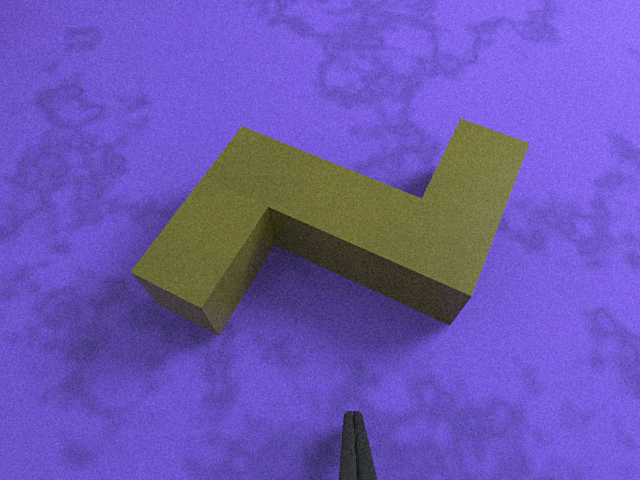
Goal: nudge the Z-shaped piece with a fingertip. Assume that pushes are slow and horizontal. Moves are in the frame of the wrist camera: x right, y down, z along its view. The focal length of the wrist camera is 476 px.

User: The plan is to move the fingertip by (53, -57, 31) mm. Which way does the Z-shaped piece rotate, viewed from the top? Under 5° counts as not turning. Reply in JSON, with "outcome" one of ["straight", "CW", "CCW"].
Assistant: {"outcome": "CCW"}

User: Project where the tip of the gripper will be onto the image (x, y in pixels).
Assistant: (488, 234)

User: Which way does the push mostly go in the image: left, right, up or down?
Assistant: up

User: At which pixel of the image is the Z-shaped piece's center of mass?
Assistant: (343, 223)
